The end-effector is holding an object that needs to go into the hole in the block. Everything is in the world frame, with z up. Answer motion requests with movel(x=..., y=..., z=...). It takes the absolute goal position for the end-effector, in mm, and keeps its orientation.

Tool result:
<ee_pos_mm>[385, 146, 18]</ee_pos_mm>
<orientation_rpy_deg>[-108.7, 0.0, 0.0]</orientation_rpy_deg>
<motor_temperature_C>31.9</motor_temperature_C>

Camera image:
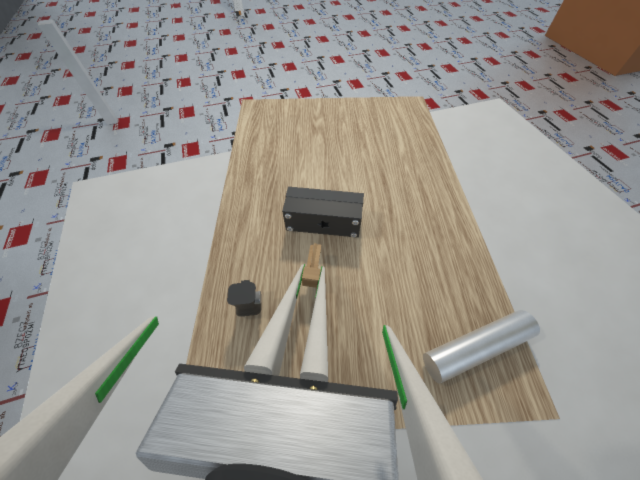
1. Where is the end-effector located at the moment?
[385, 146, 18]
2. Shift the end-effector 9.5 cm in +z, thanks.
movel(x=385, y=146, z=113)
